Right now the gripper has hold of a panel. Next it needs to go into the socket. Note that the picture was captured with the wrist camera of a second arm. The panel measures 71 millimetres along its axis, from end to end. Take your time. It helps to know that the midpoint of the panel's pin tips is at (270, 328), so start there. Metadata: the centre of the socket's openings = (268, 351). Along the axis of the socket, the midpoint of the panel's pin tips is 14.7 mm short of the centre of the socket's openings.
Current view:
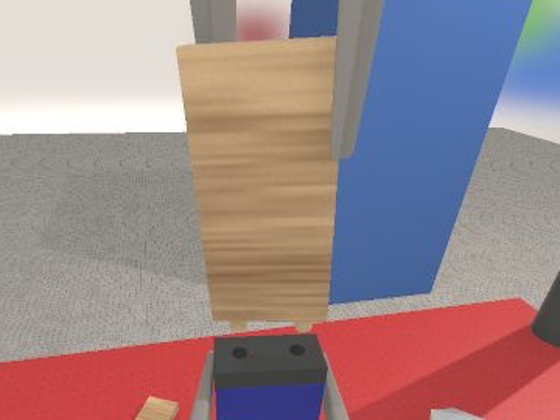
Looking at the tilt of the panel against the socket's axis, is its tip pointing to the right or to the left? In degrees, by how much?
Right, 4°

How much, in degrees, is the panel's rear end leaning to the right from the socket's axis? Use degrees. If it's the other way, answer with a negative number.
-4

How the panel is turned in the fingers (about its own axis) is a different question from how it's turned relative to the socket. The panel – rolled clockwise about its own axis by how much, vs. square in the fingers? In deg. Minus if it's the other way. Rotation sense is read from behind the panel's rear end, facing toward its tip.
-30

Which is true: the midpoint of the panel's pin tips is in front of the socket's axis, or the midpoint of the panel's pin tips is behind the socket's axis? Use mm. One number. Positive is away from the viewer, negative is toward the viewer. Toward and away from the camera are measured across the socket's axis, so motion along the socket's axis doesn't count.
-6.0

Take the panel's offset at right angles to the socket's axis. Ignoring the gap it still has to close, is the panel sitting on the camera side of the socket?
Yes

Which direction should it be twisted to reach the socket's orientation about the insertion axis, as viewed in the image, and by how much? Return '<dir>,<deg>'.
counterclockwise,9

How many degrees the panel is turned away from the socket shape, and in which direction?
9° clockwise

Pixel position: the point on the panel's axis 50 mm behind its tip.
(264, 152)

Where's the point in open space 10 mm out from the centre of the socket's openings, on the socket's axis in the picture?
(269, 327)

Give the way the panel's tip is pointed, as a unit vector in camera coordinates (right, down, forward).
[0.05, 0.83, 0.55]

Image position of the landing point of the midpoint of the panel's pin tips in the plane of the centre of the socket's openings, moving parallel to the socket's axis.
(268, 364)

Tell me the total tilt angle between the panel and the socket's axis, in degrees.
4°

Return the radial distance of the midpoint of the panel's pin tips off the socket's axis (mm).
6.0 mm
